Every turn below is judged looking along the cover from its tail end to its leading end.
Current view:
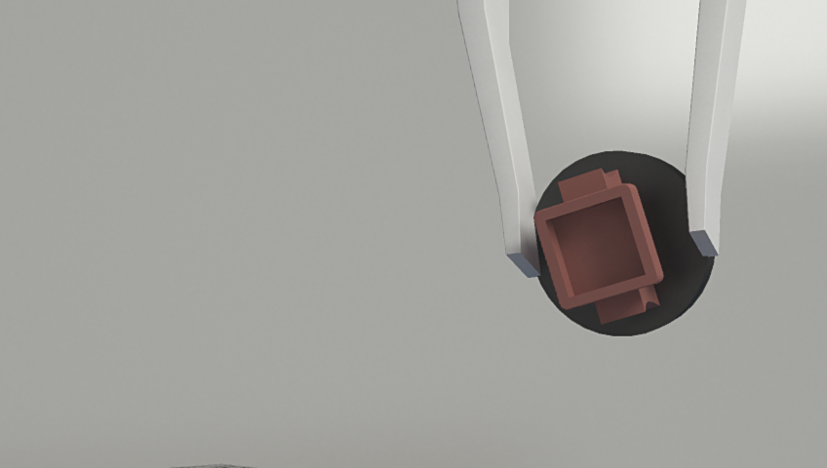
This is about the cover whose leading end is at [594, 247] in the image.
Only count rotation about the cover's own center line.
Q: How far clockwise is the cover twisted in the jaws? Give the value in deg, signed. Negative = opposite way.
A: 10

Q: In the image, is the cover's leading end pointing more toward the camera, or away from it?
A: toward

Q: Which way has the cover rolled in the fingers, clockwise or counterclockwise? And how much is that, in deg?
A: 10 deg clockwise
